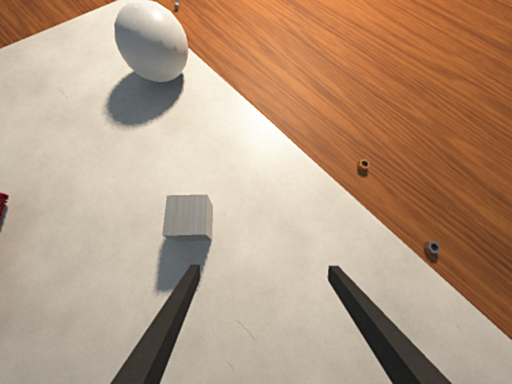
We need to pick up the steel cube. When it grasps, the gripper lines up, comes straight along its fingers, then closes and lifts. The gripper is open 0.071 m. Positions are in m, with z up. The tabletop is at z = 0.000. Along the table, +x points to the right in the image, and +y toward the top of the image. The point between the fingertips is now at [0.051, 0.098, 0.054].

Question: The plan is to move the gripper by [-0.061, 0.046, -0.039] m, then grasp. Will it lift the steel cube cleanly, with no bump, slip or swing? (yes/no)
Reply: yes
